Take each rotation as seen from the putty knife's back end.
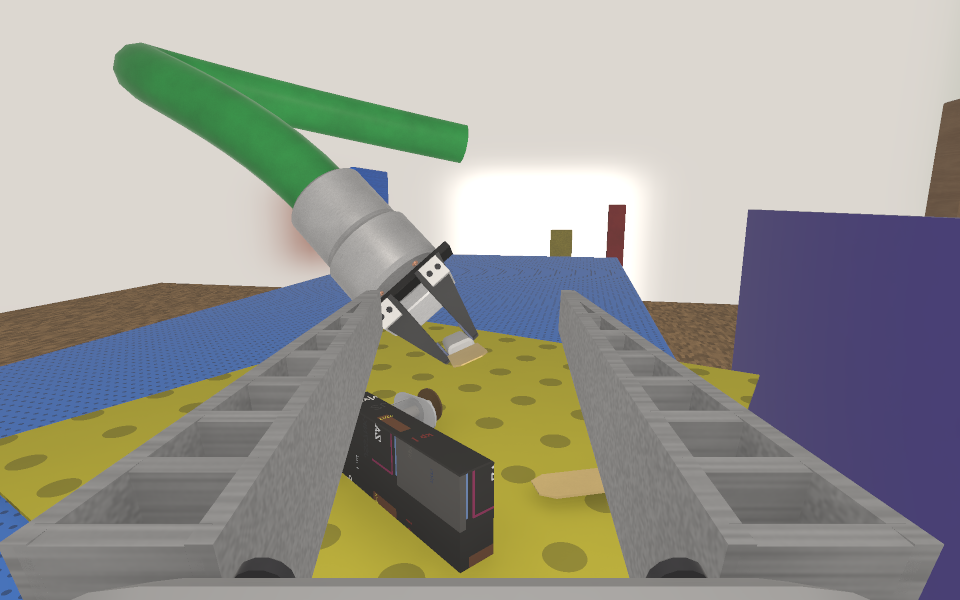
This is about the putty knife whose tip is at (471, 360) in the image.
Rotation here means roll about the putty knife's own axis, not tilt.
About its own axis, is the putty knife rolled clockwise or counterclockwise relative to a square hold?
Counterclockwise

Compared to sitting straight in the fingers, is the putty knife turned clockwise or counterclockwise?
Counterclockwise
